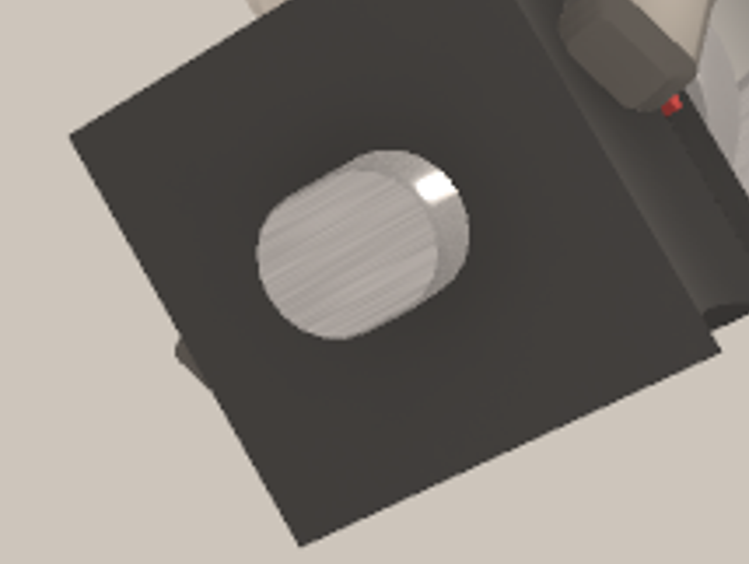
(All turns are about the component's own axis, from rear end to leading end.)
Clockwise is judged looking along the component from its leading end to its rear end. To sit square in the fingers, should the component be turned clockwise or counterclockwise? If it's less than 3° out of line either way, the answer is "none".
Counterclockwise

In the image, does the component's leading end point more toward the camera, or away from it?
Toward

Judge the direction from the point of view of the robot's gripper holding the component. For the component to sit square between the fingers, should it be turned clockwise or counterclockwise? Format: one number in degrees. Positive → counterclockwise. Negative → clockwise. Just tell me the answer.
-10
